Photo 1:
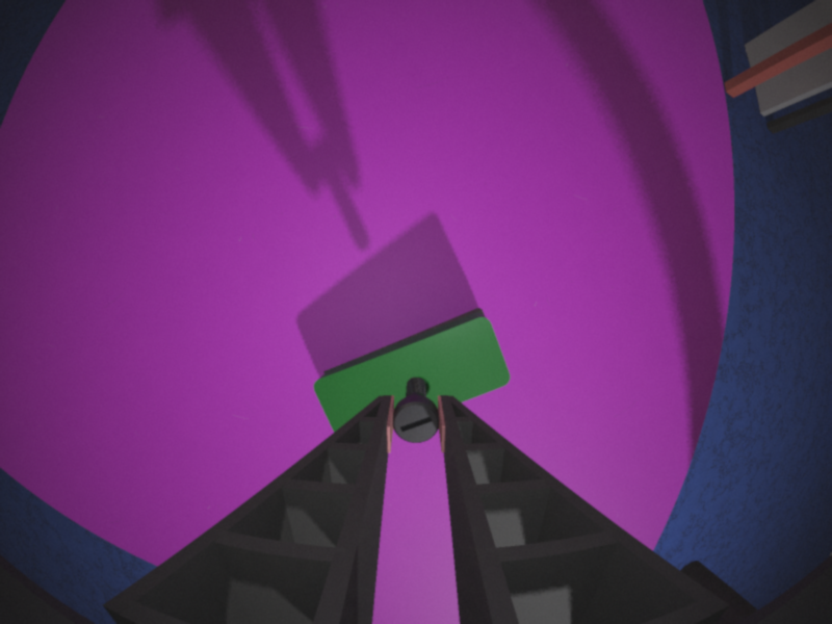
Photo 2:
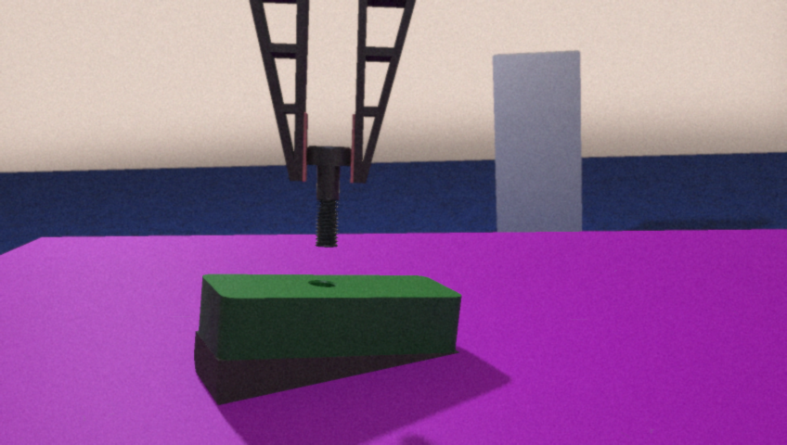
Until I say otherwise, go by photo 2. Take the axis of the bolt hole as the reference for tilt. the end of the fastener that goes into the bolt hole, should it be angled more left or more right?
left

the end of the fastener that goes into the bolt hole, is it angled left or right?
right

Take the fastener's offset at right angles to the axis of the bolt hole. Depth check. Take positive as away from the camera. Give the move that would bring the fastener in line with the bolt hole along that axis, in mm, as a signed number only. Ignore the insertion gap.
+5

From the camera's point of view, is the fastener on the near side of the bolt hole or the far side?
The near side.

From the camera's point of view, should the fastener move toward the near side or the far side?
Toward the far side.

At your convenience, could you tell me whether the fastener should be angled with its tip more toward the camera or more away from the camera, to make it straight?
Away

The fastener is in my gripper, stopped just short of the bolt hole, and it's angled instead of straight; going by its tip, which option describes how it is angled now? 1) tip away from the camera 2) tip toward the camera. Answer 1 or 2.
2

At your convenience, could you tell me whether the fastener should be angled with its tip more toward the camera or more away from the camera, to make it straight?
Away
